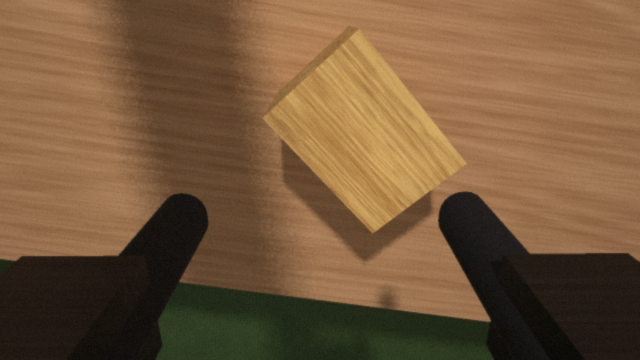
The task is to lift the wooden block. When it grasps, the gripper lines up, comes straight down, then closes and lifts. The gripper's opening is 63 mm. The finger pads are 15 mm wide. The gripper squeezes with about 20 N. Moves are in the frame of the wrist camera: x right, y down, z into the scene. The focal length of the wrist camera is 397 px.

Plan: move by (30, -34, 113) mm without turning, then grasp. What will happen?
A finger hits the wooden block on the way in.

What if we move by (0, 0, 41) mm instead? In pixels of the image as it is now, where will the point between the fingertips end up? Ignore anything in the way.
(322, 206)

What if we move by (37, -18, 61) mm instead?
(409, 160)

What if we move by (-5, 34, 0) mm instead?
(306, 341)

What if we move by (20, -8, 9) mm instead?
(390, 187)

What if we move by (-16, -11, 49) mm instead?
(282, 176)

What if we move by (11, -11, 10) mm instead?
(358, 175)

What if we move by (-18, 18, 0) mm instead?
(255, 283)

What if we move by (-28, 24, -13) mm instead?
(205, 322)
